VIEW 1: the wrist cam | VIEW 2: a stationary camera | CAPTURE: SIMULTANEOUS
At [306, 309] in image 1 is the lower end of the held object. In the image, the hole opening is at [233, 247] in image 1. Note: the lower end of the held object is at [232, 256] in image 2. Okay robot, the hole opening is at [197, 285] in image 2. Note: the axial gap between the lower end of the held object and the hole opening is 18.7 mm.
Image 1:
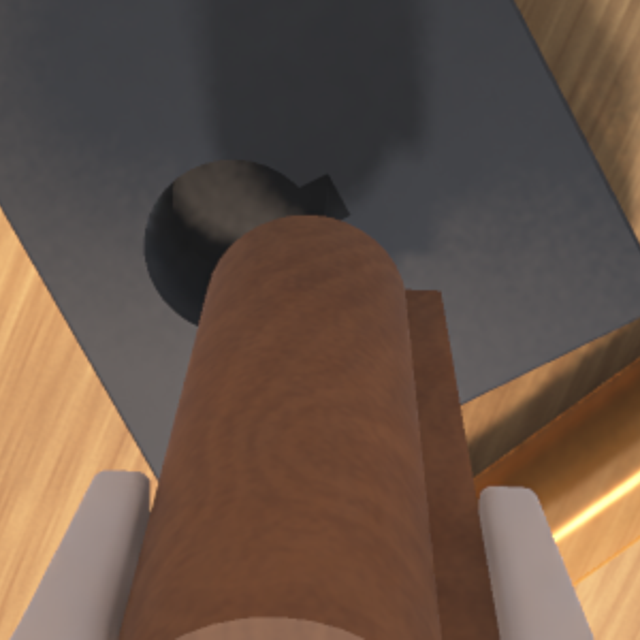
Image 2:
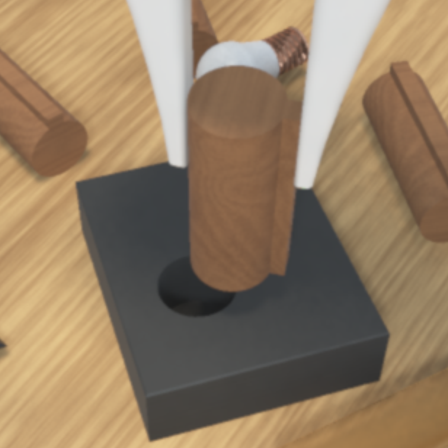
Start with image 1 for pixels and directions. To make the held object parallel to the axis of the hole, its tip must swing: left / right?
right

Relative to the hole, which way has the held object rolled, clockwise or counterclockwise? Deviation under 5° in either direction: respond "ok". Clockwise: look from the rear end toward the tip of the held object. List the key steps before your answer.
Across its tip, its midline runs from [190, 304] to [423, 314]
Matched to the hole, that would run from [205, 359] to [410, 258]
So it's rolled about 31° clockwise
Final answer: clockwise

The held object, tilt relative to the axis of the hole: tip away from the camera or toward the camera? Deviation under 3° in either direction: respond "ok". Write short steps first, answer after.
If it were straight, the held object would be seen about 22° from end-on
It's seen about 27° from end-on
Its rear end leans 27 - 22 = 5° away from the camera, so its tip points toward the camera
Final answer: toward

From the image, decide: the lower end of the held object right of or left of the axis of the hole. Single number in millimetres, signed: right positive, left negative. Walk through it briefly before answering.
Tip at [306, 309], hole at [233, 247]
Gap along the axis ≈ 18.7 mm
Pushed straight in, it lands at [313, 259]
Its miss has a component of 80.3 px right
Scale that way ≈ 6.97 px/mm
Offset = 80.3 / 6.97 = 11.5 mm
Final answer: 11.5
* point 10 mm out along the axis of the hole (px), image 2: [196, 265]
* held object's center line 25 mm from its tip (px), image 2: [233, 207]
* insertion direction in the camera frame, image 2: [0.03, 0.65, 0.76]
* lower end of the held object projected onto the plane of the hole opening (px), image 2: [231, 294]

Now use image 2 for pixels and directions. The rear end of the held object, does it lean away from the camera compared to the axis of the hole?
no

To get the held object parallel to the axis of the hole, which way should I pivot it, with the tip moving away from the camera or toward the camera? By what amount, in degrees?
6° toward

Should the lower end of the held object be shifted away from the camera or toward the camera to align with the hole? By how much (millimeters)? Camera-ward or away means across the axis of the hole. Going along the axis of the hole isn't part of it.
3.6 mm away

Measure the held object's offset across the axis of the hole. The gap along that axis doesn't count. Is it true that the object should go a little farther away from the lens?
Yes
